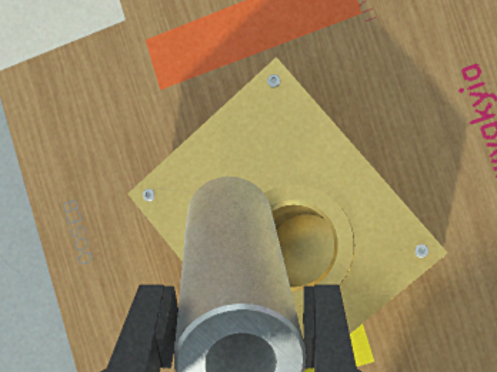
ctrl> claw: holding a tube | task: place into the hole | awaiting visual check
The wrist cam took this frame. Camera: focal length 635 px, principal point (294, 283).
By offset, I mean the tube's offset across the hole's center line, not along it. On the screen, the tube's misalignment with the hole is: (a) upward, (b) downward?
(a) upward
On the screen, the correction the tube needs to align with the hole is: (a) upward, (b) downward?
(b) downward
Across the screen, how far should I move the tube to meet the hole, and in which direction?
16.7 mm to the right
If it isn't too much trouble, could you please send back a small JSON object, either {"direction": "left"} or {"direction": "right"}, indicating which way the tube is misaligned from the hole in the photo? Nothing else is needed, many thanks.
{"direction": "left"}
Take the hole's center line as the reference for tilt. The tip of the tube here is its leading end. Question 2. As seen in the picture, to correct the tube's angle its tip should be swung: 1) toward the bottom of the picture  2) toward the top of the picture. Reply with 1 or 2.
1
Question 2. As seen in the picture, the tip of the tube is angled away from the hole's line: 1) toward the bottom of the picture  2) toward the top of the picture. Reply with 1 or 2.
2
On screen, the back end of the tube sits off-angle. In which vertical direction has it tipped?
Down
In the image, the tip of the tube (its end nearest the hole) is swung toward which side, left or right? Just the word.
left
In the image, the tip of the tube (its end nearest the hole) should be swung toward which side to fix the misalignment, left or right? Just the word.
right
